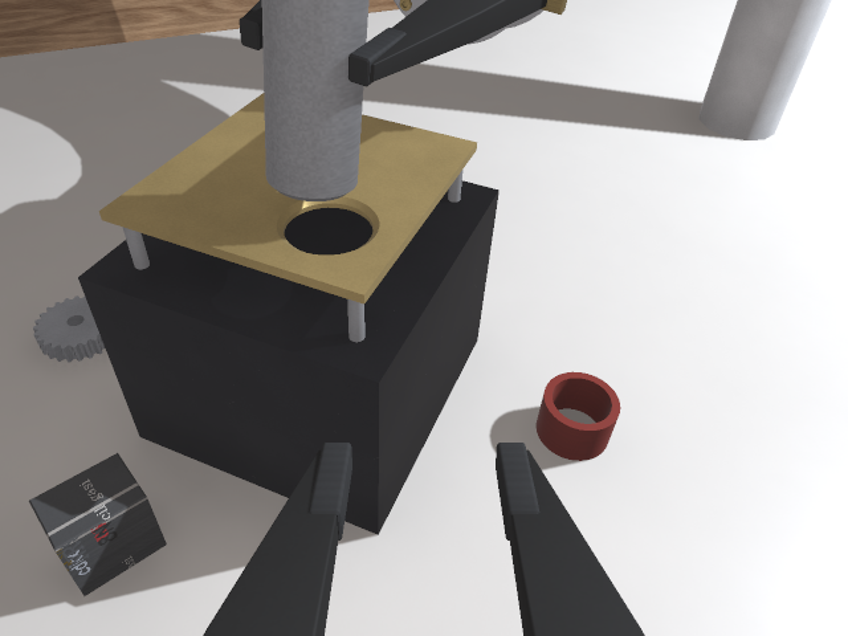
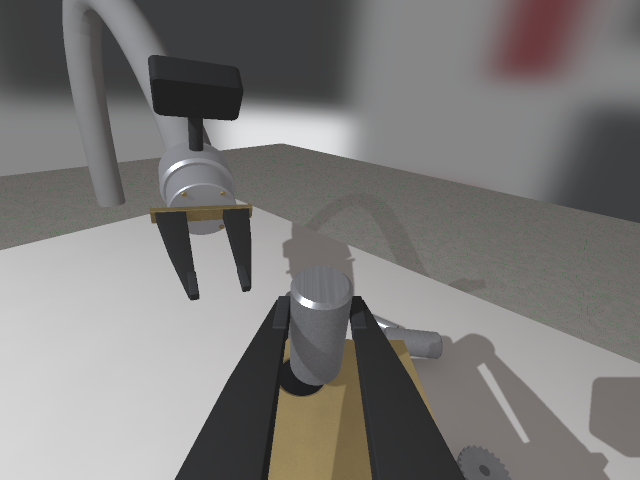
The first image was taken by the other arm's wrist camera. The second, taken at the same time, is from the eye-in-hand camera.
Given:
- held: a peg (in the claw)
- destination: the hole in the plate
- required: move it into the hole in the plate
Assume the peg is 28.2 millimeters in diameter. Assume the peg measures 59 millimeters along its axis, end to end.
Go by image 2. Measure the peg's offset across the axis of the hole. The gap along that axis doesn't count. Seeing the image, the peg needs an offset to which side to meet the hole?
The left
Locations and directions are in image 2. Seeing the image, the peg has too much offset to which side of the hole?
The right
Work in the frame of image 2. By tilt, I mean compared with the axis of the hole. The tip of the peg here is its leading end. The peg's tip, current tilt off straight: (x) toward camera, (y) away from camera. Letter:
y
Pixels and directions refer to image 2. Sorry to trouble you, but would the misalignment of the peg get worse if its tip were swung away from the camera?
Yes
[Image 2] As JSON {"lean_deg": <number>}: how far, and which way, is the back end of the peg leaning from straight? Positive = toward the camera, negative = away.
{"lean_deg": 8}
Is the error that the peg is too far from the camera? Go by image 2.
No
